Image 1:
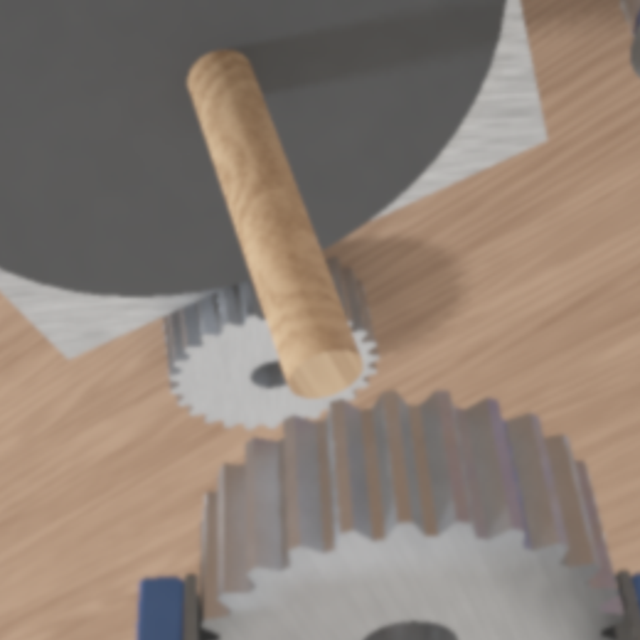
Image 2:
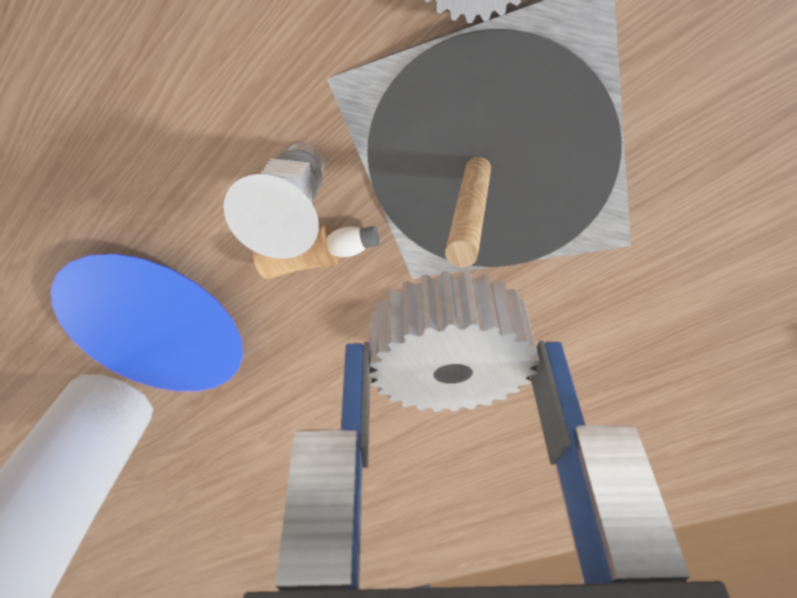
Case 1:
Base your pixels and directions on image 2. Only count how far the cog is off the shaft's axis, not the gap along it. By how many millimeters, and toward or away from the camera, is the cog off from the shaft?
6.5 mm away from the camera.
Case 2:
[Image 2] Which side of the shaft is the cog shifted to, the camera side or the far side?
The far side, 6.5 mm.
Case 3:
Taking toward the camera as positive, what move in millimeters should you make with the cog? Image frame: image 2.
6.5 mm
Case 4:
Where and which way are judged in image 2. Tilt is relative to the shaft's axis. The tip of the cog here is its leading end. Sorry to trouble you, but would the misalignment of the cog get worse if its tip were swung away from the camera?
No
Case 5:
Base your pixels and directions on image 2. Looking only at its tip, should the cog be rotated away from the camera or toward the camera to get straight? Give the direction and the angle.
Away from the camera, 7°
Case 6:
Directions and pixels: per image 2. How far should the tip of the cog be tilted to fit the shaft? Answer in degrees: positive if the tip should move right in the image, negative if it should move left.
+14°
